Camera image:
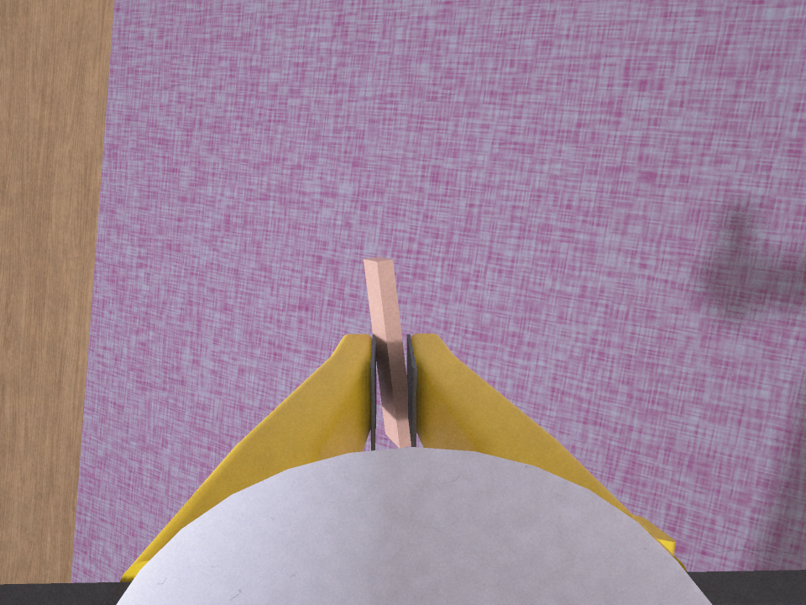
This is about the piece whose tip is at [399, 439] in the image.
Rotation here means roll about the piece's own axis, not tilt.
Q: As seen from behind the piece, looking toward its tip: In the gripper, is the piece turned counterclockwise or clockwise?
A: Counterclockwise
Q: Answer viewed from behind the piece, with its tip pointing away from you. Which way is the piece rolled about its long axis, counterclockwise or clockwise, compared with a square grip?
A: Counterclockwise
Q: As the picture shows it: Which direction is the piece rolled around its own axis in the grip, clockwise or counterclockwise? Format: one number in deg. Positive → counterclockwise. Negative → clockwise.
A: 18
